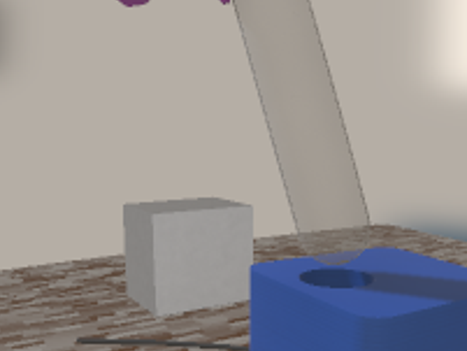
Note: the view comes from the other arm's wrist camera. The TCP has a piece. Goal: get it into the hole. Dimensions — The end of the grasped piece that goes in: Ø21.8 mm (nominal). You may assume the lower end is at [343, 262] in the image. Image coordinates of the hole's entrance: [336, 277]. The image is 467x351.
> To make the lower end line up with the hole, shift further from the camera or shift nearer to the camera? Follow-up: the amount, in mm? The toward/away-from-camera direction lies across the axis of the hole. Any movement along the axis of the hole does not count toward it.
Unclear from this view: somewhere between 7.0 mm nearer and 5.0 mm further. I'd look again from closer, or from another side.
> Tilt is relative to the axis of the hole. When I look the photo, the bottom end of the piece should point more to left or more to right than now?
left
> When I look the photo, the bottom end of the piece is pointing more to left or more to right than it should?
right
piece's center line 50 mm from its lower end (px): [298, 99]
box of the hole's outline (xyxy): [298, 268, 374, 288]
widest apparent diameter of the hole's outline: 76 px
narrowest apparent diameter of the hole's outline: 19 px
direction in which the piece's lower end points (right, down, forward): [0.26, 0.94, 0.21]
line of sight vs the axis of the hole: 75.2°
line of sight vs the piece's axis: 77.6°
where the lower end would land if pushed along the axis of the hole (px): [342, 277]
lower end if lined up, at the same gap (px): [337, 262]
